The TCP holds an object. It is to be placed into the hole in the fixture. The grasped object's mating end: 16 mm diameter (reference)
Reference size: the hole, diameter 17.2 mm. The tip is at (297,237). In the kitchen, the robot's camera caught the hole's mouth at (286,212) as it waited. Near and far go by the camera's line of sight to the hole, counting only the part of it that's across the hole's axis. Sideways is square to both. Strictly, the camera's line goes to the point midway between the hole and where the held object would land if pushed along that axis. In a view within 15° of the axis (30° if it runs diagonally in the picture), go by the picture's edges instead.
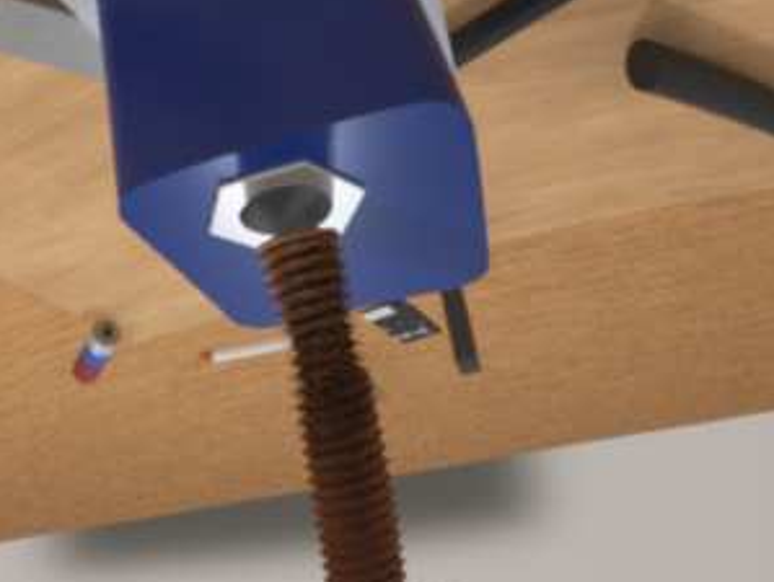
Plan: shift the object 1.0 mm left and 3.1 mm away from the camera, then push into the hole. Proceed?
No. That move goes the wrong way. Tilt the object's tail end 3° left and 21° toward the camera, pivoting on its tip. Shift the object 1.0 mm left and 3.1 mm toward the camera. Then push it straight in.
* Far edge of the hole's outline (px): (291,235)
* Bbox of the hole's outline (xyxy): [238, 185, 333, 236]
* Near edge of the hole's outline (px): (280,186)
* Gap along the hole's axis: 3.7 mm
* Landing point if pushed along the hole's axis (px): (293,219)
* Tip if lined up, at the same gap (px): (289,229)
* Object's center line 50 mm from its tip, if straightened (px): (340,515)
